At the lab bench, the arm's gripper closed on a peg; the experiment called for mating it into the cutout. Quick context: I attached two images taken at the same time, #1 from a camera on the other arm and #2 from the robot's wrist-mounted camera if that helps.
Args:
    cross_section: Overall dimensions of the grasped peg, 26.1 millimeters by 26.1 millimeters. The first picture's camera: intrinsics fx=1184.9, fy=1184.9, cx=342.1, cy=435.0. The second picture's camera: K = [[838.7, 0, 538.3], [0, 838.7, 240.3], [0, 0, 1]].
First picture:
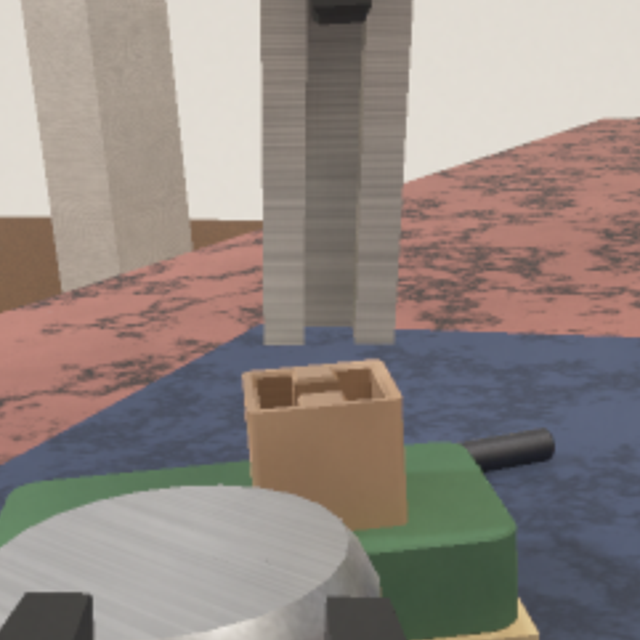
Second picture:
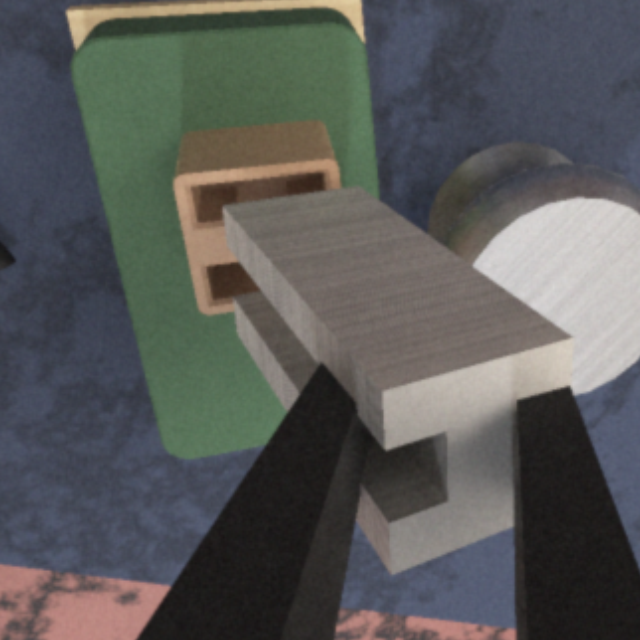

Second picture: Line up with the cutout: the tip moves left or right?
Left

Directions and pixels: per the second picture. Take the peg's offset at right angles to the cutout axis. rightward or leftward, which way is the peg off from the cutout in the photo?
rightward

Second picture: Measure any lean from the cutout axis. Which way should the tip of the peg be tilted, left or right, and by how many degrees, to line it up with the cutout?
Right, 14 degrees

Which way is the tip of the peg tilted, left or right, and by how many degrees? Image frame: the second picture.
Left, 14 degrees

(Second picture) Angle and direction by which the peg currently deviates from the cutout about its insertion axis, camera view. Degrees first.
3° clockwise

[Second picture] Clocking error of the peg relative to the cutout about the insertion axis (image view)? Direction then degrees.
CW 3 deg

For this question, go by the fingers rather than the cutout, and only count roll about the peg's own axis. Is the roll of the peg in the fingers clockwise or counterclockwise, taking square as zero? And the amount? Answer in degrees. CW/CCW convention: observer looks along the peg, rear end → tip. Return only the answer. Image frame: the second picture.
Counterclockwise, 1 deg

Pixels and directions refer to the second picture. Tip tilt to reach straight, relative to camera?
4° toward the camera.

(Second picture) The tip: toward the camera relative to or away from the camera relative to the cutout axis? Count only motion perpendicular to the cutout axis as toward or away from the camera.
Toward

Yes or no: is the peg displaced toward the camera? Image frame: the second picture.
Yes

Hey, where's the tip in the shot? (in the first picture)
[326, 314]

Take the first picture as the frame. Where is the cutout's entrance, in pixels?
[318, 384]

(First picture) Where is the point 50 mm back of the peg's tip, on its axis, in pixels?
[331, 74]

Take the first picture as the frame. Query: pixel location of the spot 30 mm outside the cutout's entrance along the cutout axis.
[308, 247]

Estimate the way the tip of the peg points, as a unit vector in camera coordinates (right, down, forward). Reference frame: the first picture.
[-0.03, 0.84, 0.54]

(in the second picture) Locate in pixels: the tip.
[298, 258]

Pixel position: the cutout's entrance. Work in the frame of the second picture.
[267, 238]

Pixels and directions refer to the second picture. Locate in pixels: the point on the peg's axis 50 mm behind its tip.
[403, 368]

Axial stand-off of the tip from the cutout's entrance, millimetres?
16.6 mm

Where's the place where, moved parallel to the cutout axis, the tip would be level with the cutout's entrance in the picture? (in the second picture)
[293, 225]

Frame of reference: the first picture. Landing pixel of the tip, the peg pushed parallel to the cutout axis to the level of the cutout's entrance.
[331, 390]

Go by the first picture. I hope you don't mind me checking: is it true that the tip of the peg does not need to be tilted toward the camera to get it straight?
No

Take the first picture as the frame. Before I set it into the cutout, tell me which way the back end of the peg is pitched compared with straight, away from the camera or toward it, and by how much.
Toward the camera by 14°
